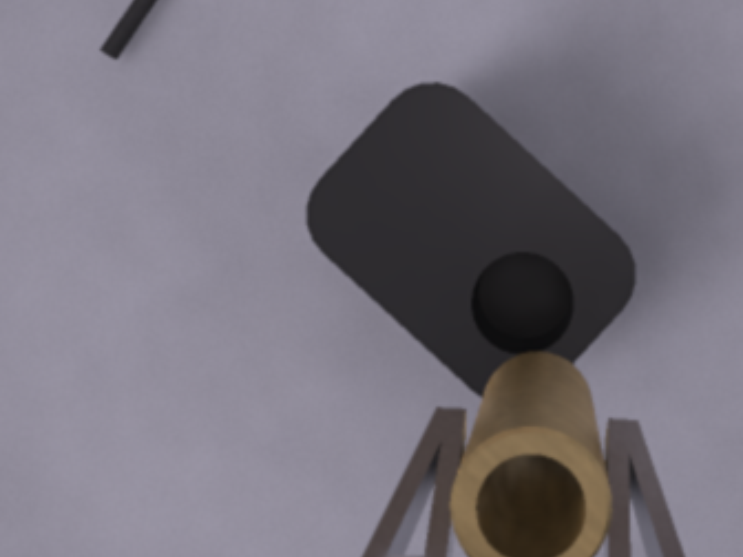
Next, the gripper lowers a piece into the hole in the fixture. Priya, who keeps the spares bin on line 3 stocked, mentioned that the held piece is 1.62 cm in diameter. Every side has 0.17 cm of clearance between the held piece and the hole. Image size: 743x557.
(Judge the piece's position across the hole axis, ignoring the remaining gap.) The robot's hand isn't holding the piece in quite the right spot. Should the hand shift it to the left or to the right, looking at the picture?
It should shift it to the left.
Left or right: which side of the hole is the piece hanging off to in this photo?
right
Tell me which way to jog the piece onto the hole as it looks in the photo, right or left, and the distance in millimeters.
Left, 3.3 millimeters
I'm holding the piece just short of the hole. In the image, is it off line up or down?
down
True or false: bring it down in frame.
False
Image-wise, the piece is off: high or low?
Low
